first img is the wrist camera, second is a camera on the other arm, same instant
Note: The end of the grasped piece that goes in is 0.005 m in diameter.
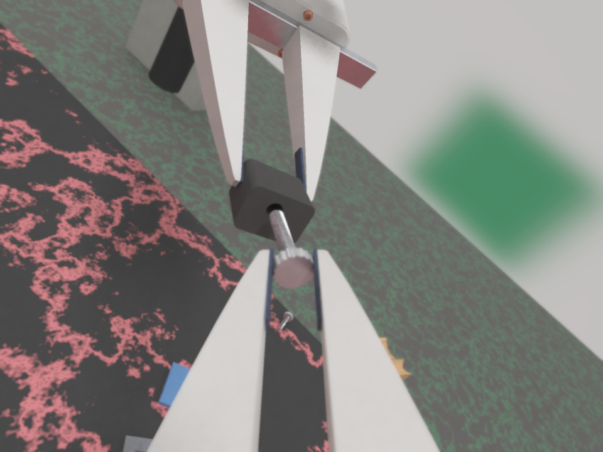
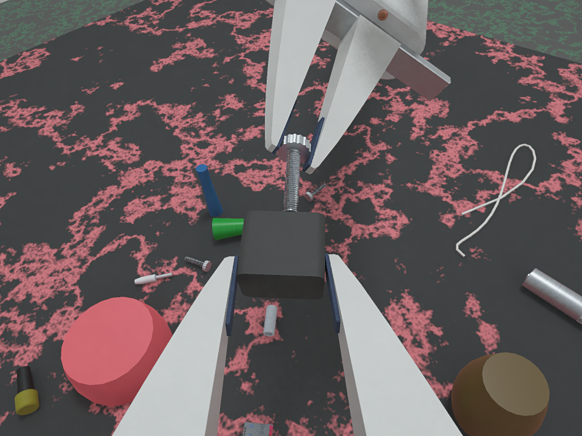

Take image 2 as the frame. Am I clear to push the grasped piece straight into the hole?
Yes. It's lined up and straight, so slide it straight in.
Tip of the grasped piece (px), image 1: (276, 215)
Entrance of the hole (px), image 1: (274, 210)
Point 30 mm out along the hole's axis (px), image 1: (292, 266)
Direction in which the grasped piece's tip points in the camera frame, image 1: [-0.21, -0.56, 0.80]
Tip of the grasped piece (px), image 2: (290, 214)
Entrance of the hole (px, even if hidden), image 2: (289, 222)
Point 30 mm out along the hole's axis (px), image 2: (294, 151)
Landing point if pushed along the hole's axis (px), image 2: (289, 222)
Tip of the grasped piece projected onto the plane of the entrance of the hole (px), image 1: (274, 210)

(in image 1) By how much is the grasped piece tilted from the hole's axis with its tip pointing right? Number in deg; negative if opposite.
0
